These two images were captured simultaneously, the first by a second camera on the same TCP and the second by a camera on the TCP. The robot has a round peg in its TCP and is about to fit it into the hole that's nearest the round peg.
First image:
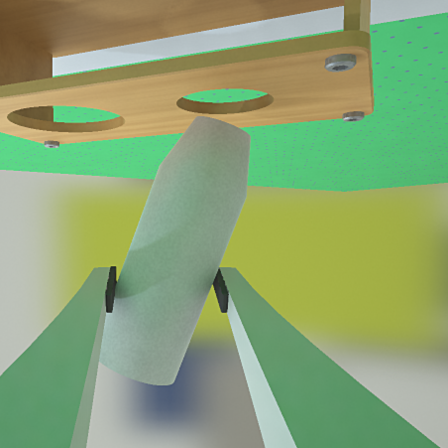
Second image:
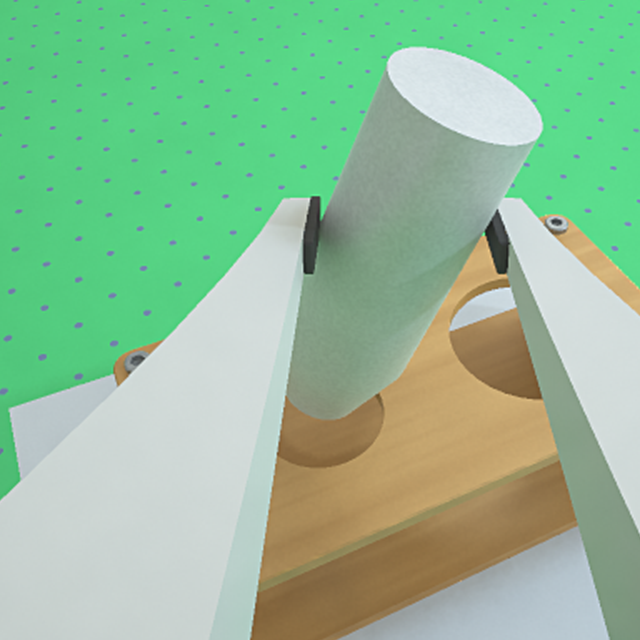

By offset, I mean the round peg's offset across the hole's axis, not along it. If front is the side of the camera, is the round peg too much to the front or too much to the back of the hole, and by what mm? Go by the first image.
Too much to the back, 1.7 mm.
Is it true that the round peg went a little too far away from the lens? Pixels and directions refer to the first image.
Yes
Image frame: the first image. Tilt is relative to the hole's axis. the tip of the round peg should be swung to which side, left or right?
left
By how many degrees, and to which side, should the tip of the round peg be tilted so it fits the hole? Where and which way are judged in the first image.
20° to the left
